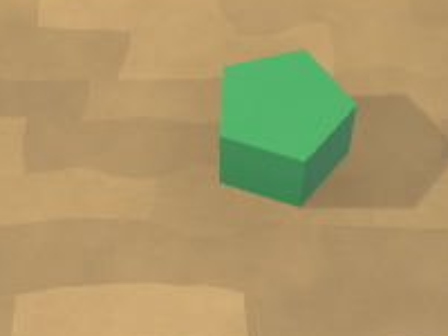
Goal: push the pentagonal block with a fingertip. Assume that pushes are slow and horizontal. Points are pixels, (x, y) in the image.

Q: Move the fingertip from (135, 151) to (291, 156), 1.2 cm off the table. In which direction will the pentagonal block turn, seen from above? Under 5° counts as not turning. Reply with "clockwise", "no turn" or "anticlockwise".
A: anticlockwise
